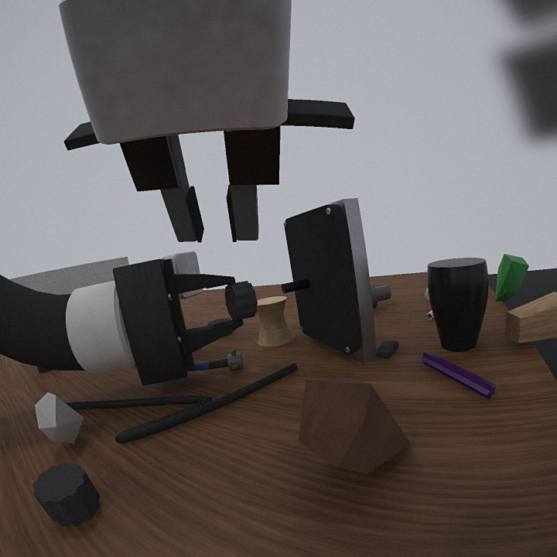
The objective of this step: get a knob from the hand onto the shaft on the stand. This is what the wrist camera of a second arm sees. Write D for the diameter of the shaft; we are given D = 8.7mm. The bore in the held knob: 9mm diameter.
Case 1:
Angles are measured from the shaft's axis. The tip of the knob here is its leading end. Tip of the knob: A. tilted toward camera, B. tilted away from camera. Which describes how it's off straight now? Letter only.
B

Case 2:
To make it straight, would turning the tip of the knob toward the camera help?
Yes

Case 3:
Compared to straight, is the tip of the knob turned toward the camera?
No

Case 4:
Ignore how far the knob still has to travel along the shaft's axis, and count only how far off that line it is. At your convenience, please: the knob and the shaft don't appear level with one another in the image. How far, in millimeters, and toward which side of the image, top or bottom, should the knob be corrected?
Toward the top, 2.2 mm

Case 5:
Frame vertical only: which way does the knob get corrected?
Toward the top
